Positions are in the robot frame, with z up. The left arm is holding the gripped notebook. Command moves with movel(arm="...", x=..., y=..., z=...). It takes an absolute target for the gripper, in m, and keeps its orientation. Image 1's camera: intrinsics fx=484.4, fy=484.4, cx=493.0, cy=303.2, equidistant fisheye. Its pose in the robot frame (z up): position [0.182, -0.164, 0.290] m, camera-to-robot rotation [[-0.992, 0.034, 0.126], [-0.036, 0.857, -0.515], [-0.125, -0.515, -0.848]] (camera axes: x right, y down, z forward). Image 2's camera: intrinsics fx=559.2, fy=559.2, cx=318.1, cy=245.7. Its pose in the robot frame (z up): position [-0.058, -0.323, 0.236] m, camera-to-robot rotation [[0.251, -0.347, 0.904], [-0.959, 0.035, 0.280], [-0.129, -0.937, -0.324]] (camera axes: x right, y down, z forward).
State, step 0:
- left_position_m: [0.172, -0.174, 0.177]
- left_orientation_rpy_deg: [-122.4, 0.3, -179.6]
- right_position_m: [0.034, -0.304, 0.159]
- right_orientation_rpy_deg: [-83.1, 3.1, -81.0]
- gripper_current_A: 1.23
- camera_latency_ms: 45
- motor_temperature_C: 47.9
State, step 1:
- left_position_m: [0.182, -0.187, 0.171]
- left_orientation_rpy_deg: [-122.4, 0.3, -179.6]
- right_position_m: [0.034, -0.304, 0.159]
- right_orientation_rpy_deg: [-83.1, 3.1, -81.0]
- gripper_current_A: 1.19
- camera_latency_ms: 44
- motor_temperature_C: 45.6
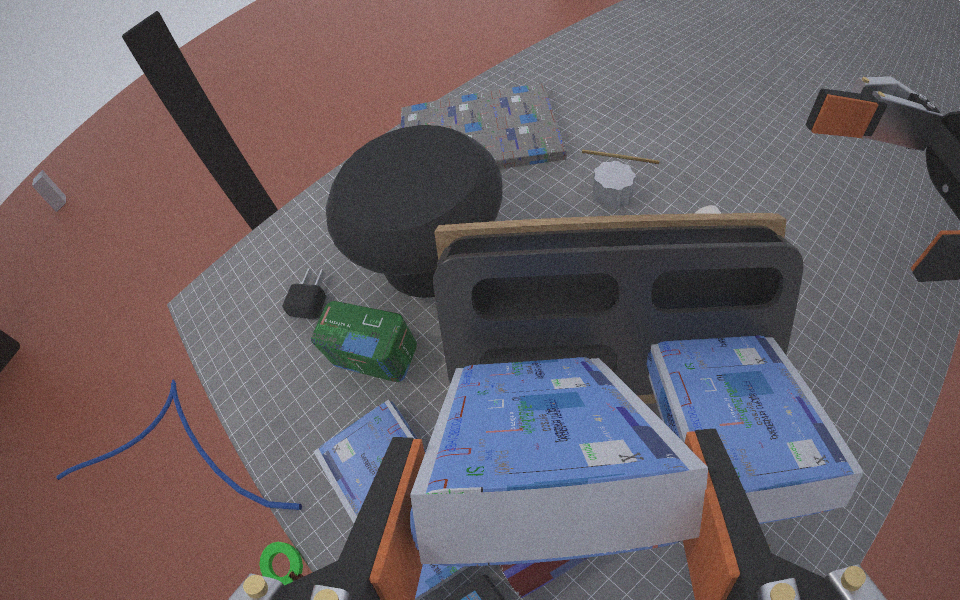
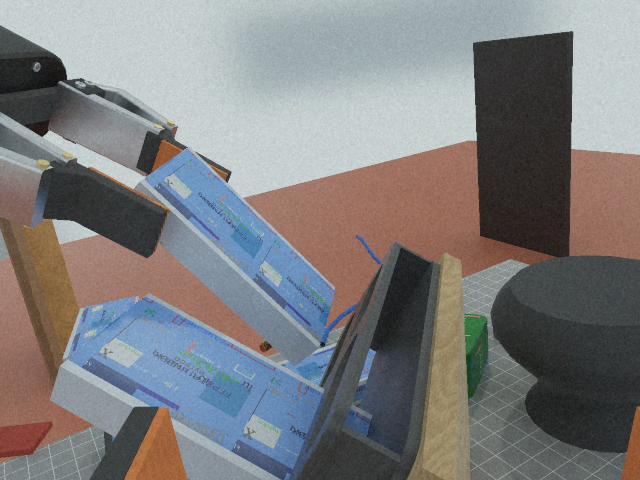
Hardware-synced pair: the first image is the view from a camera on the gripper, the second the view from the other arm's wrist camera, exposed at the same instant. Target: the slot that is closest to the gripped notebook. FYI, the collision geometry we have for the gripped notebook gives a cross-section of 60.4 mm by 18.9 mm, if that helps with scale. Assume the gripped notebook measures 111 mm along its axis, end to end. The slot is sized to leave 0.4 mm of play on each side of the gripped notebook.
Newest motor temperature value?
45.6 C

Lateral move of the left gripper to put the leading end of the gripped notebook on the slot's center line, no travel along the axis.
movel(arm="left", x=0.173, y=-0.186, z=0.169)
